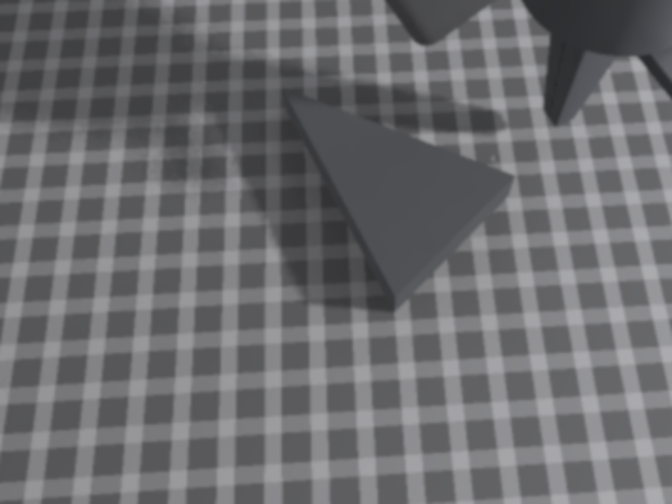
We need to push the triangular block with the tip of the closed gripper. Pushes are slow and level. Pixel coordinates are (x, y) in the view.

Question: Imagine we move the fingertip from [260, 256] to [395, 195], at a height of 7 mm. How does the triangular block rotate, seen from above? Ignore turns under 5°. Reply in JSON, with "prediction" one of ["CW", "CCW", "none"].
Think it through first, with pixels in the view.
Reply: In the view, it goes mostly right.
The center of mass is at [394, 192].
The push's line passes through the center of mass.
Pushing right, through the center of mass, slides it with almost no turn.
Answer: {"prediction": "none"}
